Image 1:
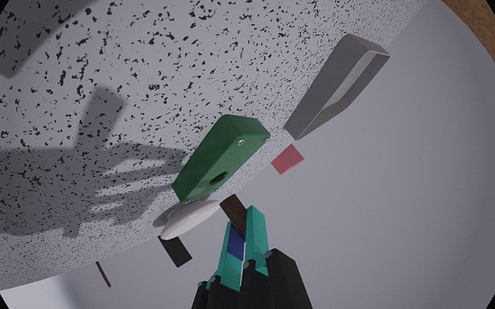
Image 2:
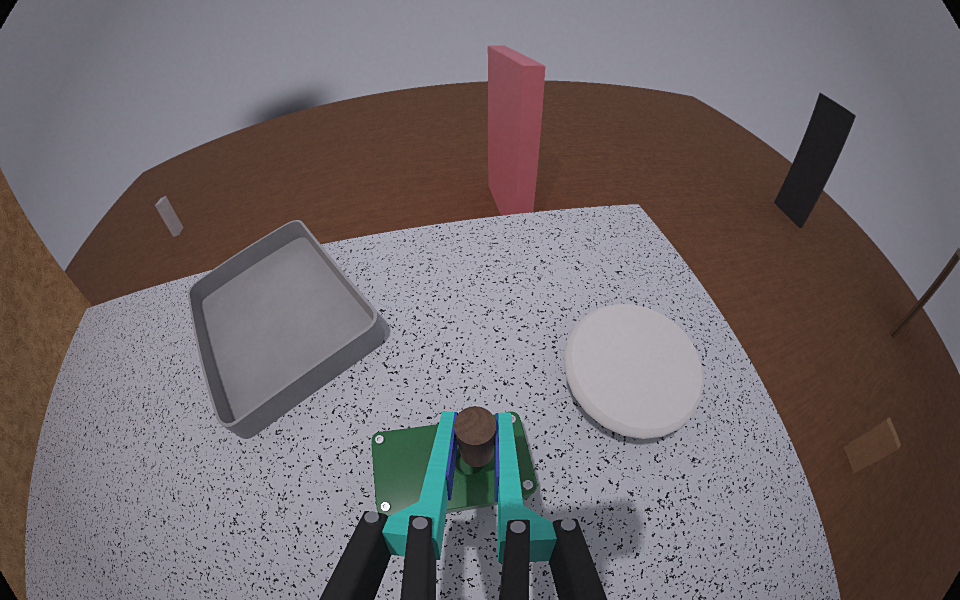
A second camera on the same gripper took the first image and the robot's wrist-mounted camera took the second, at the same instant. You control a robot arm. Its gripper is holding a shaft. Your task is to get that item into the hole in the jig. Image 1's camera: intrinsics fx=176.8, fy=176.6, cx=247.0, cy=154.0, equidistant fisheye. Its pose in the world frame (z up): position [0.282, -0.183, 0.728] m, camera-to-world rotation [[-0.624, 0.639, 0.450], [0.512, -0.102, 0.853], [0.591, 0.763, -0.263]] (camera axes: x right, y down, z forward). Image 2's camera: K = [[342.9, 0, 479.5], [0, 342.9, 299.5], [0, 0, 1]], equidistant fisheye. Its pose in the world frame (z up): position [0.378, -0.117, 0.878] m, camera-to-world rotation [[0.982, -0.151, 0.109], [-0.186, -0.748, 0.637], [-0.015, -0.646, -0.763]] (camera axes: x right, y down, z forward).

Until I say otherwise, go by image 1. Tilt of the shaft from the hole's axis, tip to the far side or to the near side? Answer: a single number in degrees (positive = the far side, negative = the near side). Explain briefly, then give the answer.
If it were straight, the shaft would be seen about 83° from end-on
It's seen about 83° from end-on
Its back end leans 83 - 83 = 0°
Answer: 0

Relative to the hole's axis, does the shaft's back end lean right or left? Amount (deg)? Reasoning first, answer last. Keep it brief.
Tip at [227, 199]
20 mm back along its center line: [240, 218]
If it were straight, that would be at [241, 218]
The difference has a component of 0.1 px left
At about 1.19 px/mm, that's 0.1 / 1.19 = 0.1 mm
Its back end leans asin(0.1 / 20) = 0° that way
Answer: 0°
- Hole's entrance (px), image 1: [218, 178]
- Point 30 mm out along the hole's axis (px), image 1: [239, 207]
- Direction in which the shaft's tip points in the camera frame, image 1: [-0.59, -0.77, 0.26]
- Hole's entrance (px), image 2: [469, 458]
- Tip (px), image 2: [476, 451]
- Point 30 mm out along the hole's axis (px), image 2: [467, 443]
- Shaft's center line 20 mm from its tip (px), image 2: [476, 440]
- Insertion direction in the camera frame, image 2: [0.01, 0.65, 0.76]
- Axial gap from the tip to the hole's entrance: 18.7 mm
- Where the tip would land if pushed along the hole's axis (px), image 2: [477, 459]
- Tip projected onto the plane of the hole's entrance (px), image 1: [214, 181]

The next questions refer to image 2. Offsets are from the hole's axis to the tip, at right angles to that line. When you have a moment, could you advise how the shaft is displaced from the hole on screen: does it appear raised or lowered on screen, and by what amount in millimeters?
Lowered, 1.0 mm

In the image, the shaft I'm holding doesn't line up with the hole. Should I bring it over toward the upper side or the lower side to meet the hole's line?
upper
